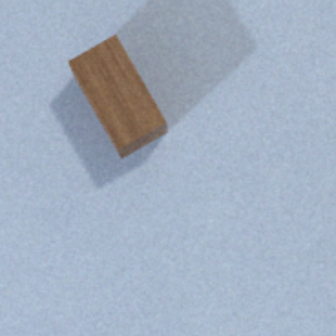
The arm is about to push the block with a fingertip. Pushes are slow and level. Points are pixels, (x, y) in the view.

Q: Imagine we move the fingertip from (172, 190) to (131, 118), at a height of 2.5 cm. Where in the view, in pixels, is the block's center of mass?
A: (118, 98)

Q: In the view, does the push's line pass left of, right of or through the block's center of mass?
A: Through it

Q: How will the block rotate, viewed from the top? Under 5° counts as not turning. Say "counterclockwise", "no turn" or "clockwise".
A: no turn
